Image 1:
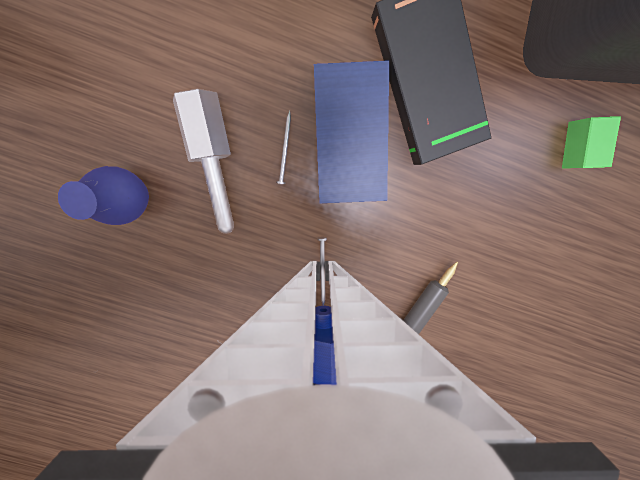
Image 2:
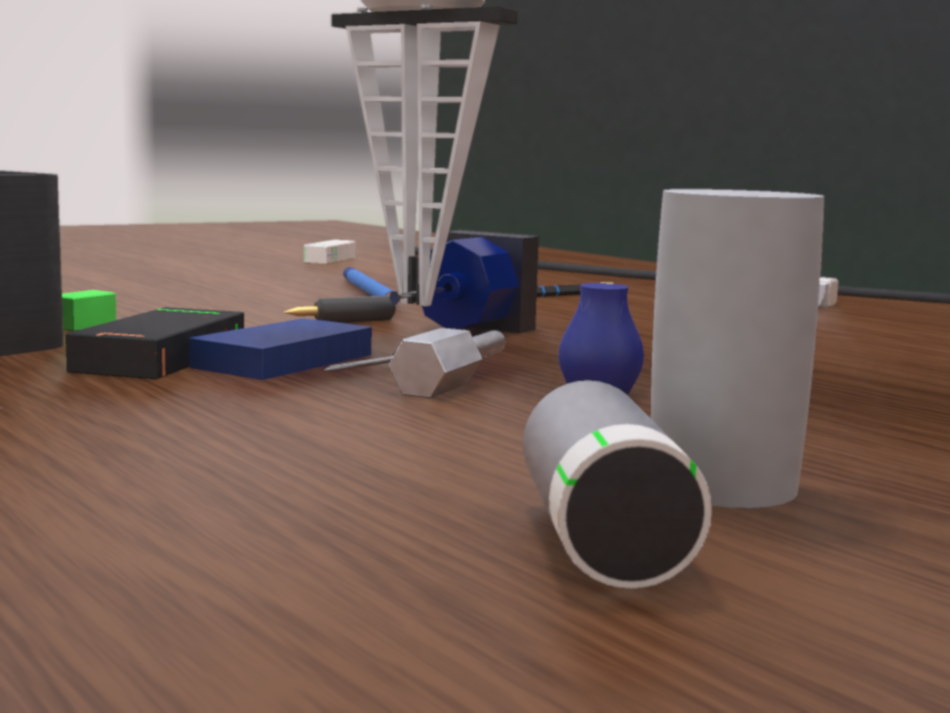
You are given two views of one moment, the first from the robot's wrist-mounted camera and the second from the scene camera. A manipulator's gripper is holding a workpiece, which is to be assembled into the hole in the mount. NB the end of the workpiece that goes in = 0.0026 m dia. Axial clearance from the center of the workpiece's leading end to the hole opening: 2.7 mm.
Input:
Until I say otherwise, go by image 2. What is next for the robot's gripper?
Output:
It's lined up and straight, so guide it straight in.
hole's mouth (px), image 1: (323, 310)
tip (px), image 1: (323, 305)
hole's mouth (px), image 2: (447, 287)
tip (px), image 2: (444, 289)
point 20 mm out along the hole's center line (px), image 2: (423, 291)
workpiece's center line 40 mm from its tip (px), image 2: (394, 297)
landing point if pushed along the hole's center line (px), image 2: (447, 288)
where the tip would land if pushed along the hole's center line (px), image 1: (323, 309)
